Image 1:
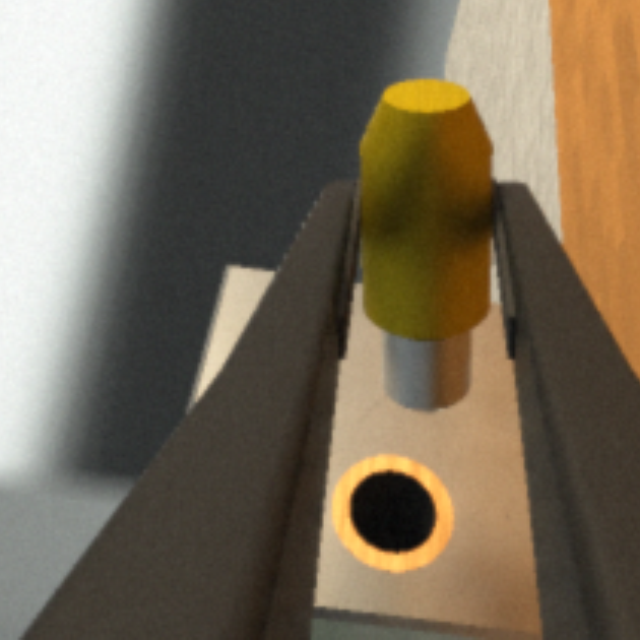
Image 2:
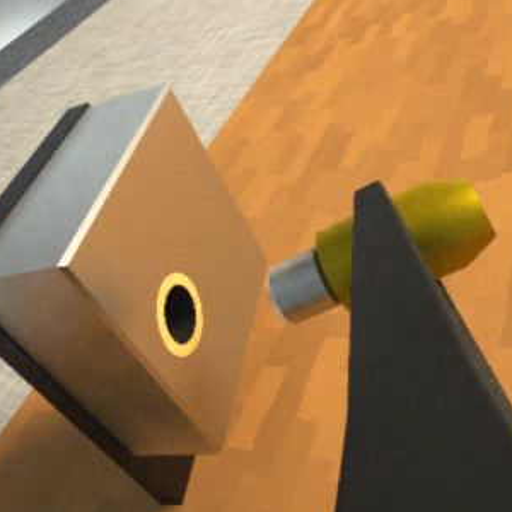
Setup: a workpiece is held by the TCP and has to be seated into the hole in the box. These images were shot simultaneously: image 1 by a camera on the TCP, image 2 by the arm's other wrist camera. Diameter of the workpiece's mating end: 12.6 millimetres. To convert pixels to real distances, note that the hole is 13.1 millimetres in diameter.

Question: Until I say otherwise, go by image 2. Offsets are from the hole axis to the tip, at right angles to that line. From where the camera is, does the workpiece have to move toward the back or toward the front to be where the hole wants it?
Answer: front

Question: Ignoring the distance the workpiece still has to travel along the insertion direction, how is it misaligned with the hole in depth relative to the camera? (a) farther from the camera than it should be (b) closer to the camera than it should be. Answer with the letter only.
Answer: a

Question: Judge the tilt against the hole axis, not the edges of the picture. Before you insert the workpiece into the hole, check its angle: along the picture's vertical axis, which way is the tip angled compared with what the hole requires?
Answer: Down

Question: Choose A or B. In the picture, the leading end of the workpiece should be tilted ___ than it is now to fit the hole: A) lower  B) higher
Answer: B

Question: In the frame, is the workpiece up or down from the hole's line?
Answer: It's up from the line in the frame.

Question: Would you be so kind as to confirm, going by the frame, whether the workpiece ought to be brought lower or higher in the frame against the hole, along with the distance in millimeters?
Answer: Lower, 1 mm
